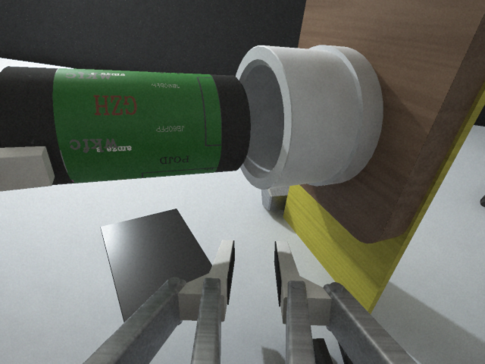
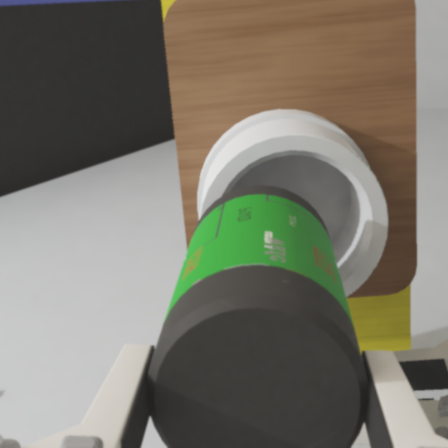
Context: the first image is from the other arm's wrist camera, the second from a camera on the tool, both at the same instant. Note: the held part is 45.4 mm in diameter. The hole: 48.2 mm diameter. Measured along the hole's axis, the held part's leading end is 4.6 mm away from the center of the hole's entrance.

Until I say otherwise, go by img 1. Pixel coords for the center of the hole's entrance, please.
(254, 121)

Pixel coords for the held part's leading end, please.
(235, 124)

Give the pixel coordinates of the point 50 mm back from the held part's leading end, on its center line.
(125, 127)

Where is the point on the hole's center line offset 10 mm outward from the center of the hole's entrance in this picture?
(233, 122)

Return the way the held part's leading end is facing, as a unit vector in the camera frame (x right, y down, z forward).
[0.94, -0.09, 0.33]

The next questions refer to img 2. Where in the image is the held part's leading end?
(260, 250)

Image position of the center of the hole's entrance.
(293, 227)

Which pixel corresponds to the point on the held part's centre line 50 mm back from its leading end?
(258, 318)

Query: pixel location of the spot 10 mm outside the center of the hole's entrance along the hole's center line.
(296, 237)

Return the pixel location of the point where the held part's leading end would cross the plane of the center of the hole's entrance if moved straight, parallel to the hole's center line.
(260, 245)

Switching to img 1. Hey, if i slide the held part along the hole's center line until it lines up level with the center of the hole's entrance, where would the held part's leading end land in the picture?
(243, 124)

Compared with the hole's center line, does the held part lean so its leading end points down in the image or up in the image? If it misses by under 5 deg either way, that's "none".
none

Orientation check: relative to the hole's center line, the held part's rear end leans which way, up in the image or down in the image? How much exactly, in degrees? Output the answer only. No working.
up, 1 deg

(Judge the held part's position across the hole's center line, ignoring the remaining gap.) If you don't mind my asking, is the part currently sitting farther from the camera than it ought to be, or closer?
farther

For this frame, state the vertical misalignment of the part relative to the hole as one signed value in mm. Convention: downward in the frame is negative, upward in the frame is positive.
-1 mm

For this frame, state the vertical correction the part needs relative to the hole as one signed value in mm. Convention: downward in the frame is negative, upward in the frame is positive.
+1 mm

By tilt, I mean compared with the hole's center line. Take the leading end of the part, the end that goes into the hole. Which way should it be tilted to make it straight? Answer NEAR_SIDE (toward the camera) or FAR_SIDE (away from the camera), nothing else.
FAR_SIDE

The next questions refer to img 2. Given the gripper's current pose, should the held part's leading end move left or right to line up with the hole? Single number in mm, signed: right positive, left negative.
12

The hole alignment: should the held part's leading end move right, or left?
right

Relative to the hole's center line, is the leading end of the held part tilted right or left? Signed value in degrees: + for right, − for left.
3
